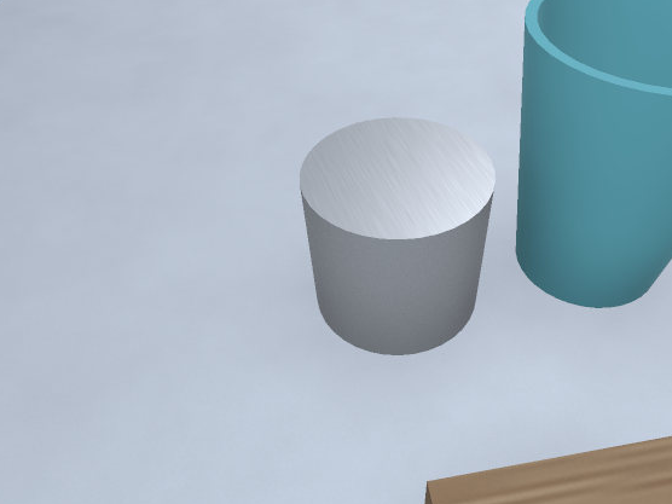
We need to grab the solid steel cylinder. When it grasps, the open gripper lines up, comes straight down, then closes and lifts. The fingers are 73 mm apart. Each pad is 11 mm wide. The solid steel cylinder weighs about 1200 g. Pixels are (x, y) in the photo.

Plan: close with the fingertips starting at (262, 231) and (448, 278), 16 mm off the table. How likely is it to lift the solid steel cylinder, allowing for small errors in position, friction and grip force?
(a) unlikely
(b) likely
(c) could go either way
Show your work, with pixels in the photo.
Way in: a finger hits the solid steel cylinder at (465, 180).
Answer: a
